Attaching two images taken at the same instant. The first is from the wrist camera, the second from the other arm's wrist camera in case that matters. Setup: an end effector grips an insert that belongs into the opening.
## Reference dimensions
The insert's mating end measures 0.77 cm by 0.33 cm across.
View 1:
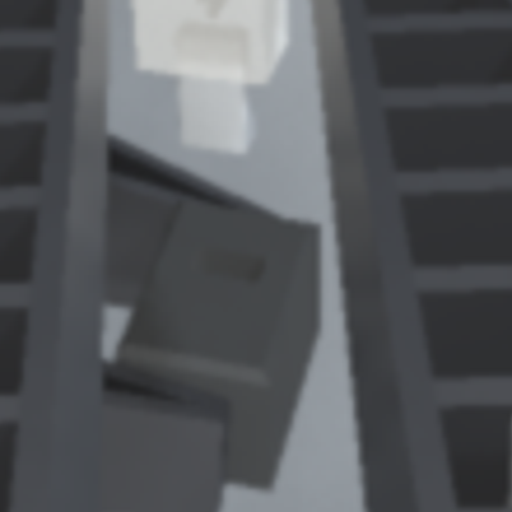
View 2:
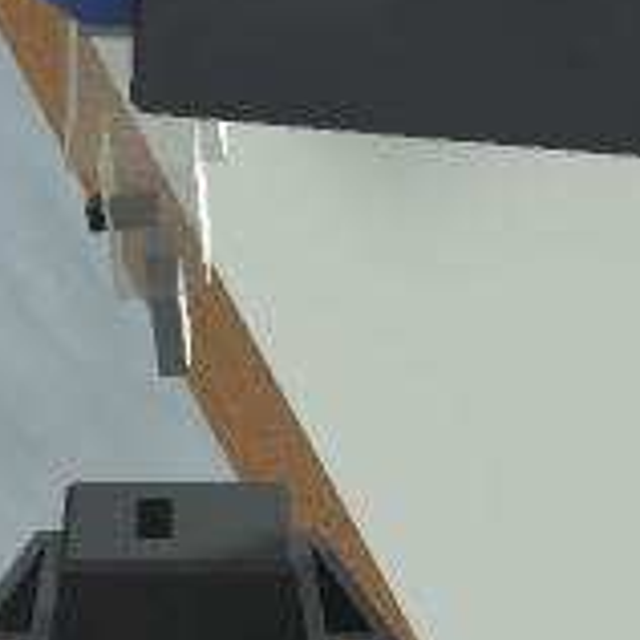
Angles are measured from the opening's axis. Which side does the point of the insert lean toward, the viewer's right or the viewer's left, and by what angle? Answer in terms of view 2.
The viewer's right, 6°
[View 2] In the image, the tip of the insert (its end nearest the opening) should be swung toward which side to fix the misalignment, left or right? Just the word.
left
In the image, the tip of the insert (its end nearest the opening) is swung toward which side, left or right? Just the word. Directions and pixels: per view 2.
right
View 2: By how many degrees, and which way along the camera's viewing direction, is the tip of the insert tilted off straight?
2° away from the camera
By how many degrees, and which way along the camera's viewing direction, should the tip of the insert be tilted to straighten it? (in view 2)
2° toward the camera
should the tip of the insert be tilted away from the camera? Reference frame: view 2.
no
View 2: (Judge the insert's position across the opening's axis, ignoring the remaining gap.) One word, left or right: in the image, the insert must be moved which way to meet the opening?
left
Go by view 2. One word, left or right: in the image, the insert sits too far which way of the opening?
right
